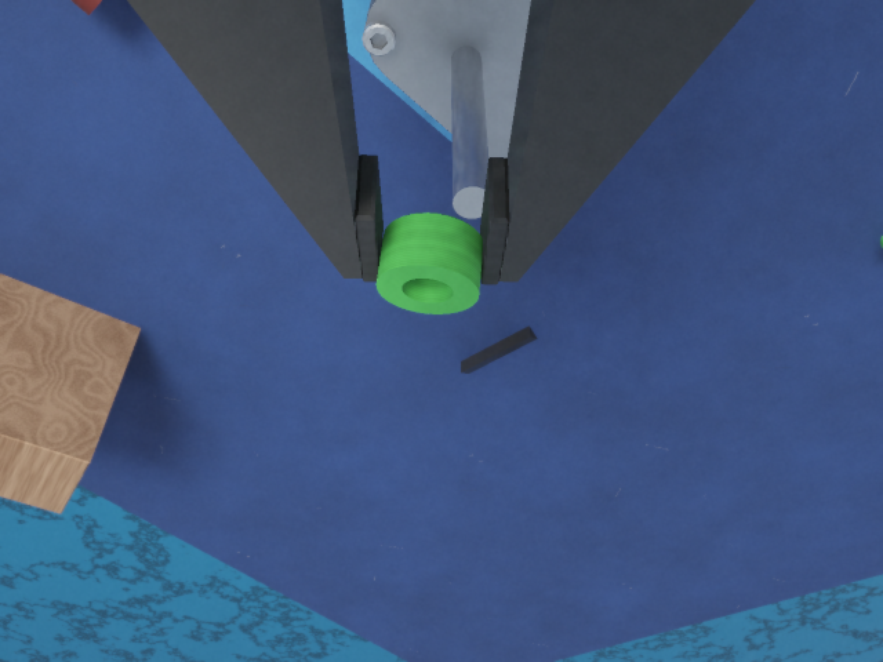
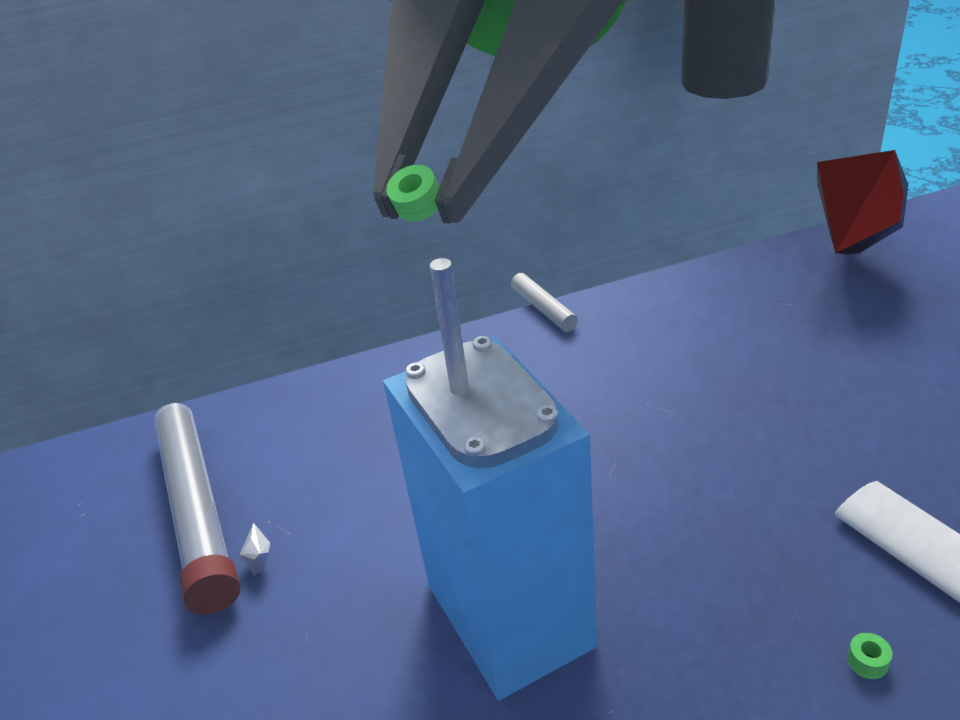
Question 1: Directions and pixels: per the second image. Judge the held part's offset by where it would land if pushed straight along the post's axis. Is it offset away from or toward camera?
Away

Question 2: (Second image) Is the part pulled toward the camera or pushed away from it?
pushed

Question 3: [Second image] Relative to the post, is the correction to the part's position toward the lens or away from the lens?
Toward the lens

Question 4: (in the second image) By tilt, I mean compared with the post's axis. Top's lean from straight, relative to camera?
16° toward the camera.

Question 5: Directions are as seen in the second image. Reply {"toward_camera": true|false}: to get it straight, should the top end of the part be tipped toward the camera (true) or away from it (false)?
{"toward_camera": false}

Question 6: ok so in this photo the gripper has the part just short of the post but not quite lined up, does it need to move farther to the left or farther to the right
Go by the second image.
farther to the right

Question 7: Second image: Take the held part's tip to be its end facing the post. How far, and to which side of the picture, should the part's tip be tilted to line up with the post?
13° to the left

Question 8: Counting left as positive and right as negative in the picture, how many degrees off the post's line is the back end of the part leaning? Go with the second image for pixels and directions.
13°
